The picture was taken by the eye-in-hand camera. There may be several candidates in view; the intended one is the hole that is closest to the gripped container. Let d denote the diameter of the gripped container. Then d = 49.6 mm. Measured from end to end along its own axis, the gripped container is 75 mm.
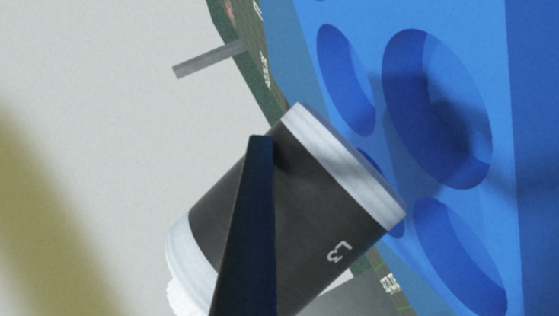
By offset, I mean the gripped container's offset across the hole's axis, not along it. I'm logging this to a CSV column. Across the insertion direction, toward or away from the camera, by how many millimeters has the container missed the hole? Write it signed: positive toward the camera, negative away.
-11.3
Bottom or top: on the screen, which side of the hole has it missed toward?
bottom
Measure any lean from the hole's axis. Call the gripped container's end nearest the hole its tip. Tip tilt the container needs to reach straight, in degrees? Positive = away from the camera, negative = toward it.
+15°
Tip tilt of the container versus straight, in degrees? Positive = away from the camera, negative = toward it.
-15°
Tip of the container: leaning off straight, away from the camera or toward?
Toward
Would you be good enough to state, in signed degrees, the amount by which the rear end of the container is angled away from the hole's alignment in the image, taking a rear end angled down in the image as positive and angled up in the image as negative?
+18°
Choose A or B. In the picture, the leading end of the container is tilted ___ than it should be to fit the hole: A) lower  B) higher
B
